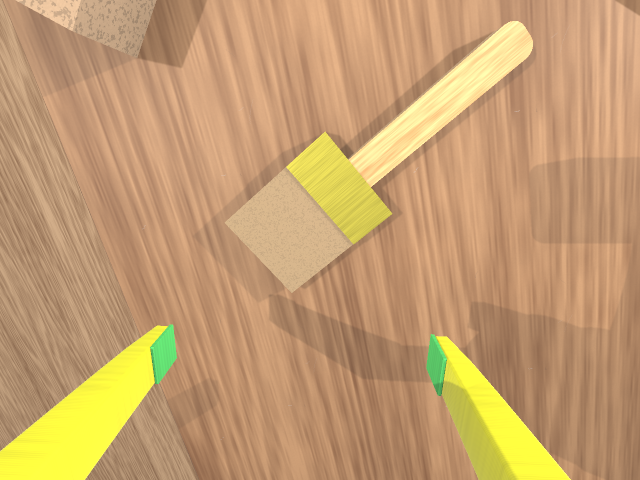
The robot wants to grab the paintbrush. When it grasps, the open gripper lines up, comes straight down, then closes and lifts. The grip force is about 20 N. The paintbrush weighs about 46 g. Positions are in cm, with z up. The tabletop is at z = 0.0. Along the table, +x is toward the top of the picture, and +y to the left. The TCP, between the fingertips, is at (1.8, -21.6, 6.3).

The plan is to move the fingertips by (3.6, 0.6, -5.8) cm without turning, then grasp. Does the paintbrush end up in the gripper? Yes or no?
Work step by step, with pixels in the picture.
Open fingertips: (201, 226) and (394, 232)
Their height above the table: 0.5 cm
Way in: clear.
The fingers overlap it by 0.8 cm from their tips.
Width at the pads: 8.2 cm
Once gripped, the pads press on it about 15° from head-on.
Weight: about 46 g
Center of mass: (350, 179), 3.5 cm horizontally from the middle of where it's gripped
The pads can hold that.
Answer: Yes

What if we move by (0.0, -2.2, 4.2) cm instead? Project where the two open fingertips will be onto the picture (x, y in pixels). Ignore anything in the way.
(185, 421) and (540, 436)

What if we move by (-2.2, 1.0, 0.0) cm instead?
(159, 384) and (400, 394)

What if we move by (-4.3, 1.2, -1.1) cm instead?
(171, 405) and (389, 414)

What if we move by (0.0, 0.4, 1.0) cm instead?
(153, 354) and (423, 365)
